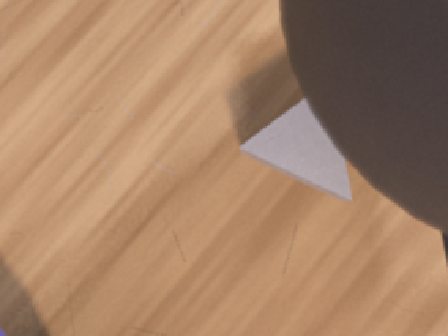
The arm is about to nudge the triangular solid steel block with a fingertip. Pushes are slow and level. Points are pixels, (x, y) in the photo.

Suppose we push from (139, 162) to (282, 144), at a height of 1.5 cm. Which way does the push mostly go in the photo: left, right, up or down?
right

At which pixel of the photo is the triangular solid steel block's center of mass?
(304, 145)

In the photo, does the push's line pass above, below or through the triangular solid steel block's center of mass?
Through it

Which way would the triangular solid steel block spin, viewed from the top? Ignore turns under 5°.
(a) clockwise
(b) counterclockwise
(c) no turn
c
